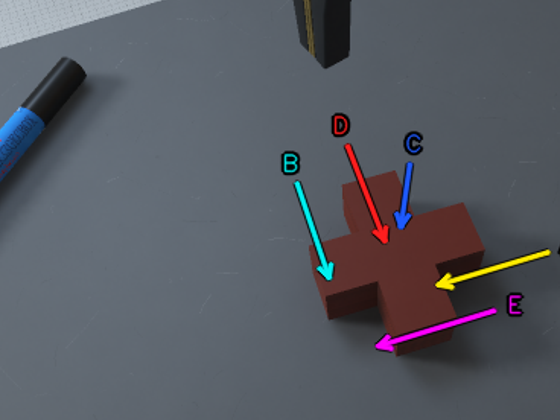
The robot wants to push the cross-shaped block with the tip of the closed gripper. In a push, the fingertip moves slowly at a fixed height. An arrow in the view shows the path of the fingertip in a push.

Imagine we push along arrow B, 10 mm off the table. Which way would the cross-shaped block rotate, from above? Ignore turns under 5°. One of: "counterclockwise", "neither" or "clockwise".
counterclockwise

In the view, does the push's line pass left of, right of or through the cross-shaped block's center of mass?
Left of it

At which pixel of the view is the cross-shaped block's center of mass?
(395, 261)
